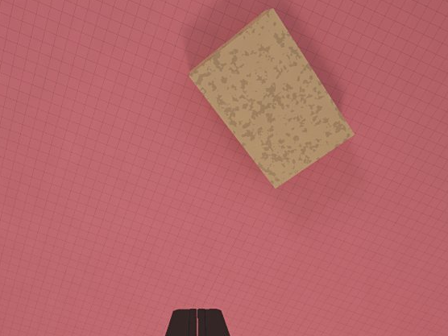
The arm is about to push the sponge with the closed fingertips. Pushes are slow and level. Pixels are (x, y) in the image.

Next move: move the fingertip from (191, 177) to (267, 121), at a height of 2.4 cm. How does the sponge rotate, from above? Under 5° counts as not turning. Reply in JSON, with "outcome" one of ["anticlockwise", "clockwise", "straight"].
{"outcome": "anticlockwise"}
